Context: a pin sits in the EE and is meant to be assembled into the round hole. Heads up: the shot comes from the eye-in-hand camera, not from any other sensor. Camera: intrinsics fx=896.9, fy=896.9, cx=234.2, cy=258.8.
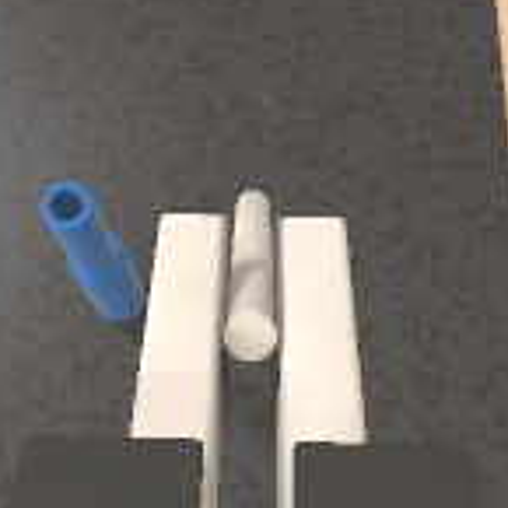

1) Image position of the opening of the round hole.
(66, 204)
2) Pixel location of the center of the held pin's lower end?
(253, 206)
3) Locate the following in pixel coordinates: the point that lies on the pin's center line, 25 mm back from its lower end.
(252, 236)
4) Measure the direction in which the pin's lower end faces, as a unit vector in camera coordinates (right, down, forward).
[0.02, -0.28, 0.96]
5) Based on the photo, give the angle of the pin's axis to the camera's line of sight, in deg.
13
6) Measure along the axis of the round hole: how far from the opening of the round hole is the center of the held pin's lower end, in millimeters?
2 mm
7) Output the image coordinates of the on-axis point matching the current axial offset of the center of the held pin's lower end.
(63, 201)
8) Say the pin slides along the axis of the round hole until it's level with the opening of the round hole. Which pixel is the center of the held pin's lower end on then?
(253, 210)
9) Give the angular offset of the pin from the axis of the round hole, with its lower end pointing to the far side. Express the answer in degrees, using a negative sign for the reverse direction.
+33
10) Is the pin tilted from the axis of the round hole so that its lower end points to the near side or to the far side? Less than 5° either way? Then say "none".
far side
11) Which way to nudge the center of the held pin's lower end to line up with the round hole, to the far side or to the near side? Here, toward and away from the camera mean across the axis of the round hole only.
far side
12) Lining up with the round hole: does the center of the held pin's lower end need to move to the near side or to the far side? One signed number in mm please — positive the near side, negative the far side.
-14
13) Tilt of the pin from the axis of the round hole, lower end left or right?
right
